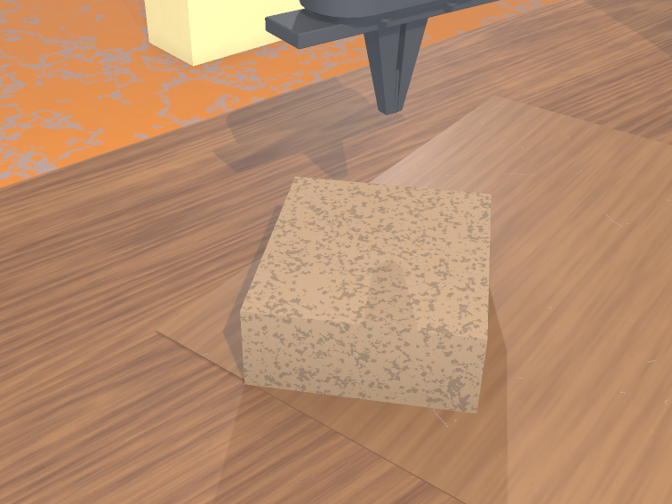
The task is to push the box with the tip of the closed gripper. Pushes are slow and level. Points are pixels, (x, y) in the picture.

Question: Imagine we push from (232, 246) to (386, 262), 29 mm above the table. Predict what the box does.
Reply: It slides along with almost no turn.
